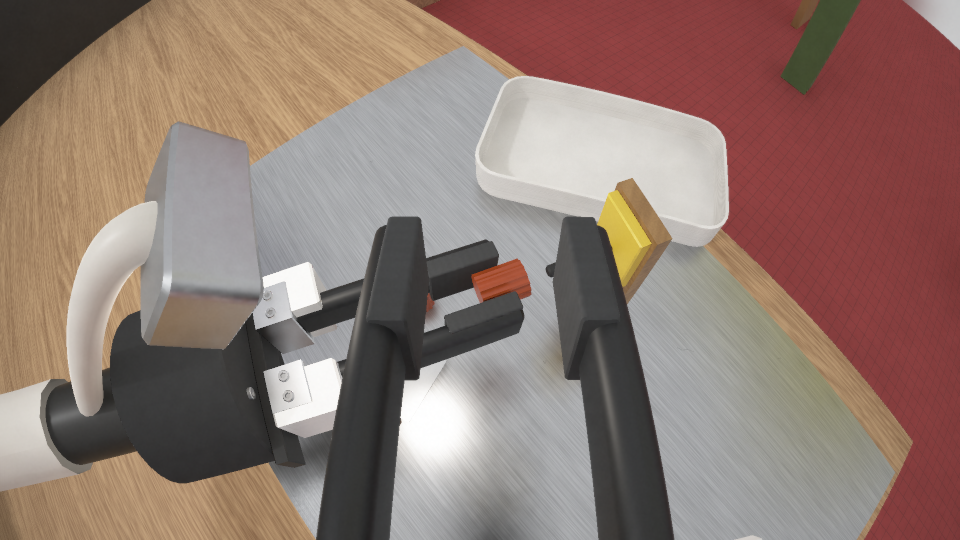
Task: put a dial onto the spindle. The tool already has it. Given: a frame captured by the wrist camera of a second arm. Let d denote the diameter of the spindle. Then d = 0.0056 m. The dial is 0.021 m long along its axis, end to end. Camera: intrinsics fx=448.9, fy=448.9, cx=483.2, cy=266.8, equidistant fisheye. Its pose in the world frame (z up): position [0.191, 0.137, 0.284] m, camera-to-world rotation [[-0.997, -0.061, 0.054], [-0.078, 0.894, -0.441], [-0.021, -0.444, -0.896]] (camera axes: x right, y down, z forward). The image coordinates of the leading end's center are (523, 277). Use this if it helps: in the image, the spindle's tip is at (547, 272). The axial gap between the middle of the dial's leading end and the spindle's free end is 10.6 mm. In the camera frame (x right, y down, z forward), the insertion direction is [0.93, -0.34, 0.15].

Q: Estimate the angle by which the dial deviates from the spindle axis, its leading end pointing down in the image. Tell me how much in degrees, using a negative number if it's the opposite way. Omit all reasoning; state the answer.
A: 1

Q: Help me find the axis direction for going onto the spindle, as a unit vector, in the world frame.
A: [-0.90, -0.44, 0.00]

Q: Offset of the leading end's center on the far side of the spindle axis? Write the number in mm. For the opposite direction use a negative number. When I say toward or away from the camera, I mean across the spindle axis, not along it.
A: 0.9

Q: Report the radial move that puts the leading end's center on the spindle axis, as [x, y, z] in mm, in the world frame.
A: [-0.8, 1.7, 0.2]

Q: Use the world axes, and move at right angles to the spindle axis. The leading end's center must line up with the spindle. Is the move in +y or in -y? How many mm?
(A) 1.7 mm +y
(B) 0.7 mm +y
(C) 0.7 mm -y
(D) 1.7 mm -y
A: A

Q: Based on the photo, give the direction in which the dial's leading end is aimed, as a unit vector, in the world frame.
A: [-0.90, -0.43, 0.00]

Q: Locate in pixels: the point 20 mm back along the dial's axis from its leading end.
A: (480, 293)

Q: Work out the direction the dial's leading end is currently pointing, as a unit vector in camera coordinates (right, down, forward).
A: [0.93, -0.33, 0.14]

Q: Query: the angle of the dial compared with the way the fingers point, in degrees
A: 5°

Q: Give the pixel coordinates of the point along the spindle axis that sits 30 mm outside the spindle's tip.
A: (483, 296)

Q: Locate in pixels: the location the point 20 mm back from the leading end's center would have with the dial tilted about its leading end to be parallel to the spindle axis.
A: (480, 293)

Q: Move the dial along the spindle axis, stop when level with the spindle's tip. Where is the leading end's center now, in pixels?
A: (545, 268)
